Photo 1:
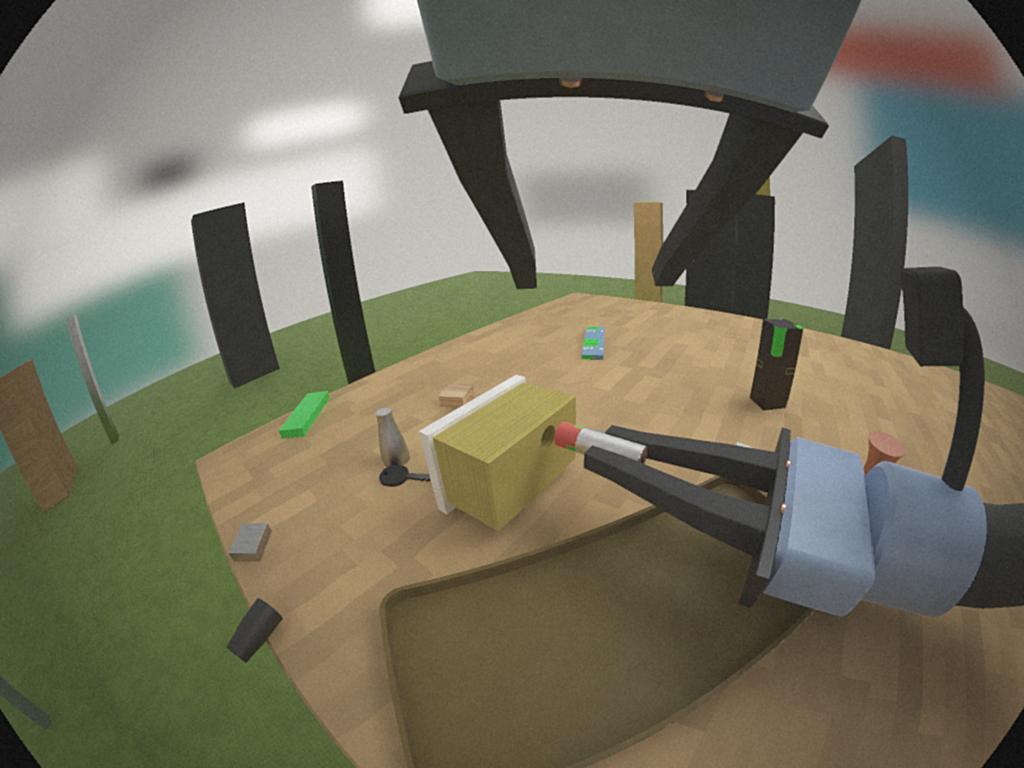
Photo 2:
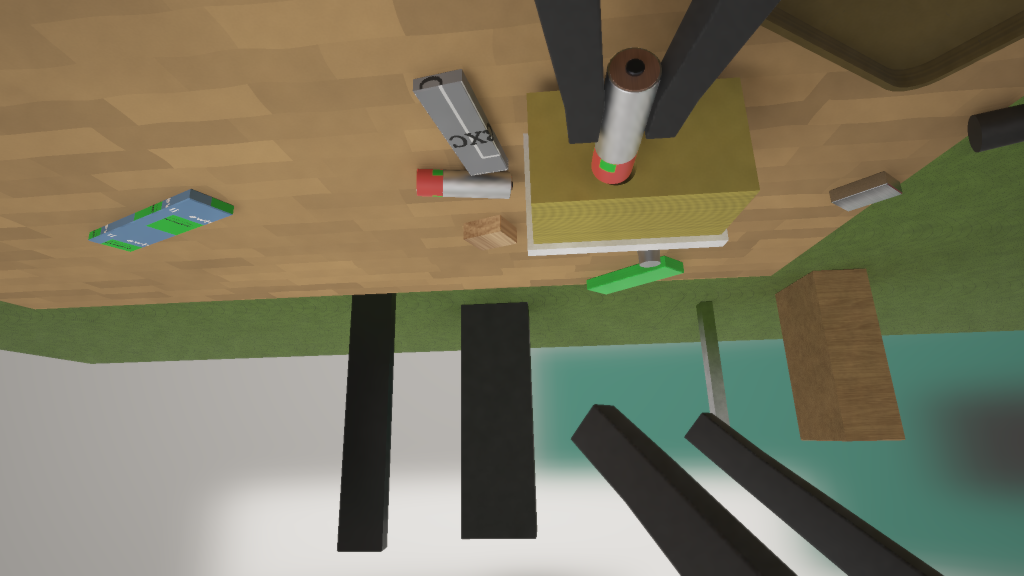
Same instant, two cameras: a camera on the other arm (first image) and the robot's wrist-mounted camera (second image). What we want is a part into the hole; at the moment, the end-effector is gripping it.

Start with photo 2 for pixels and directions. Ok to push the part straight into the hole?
Not yet. Shift the part 1.5 mm right and 4.0 mm farther from the camera. Then guide it straight in.

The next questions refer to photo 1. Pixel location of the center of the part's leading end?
(560, 433)

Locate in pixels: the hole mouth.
(548, 437)

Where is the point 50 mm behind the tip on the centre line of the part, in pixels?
(642, 459)

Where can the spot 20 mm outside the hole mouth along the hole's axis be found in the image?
(578, 447)

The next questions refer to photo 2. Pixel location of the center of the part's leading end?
(611, 166)

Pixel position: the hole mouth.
(615, 166)

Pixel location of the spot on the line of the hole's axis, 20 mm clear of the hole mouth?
(623, 136)

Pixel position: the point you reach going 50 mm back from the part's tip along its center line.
(634, 69)

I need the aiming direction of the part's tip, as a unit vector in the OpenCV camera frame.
[0.09, 0.27, 0.96]

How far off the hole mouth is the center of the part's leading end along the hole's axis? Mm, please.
6.8 mm

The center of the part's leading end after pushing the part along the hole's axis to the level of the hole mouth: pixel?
(609, 175)

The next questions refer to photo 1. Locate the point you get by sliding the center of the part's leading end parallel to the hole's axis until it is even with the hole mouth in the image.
(550, 430)

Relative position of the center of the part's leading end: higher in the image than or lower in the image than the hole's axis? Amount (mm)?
higher, 4.3 mm

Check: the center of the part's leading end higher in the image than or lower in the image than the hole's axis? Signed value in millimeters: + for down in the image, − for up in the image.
-4.3
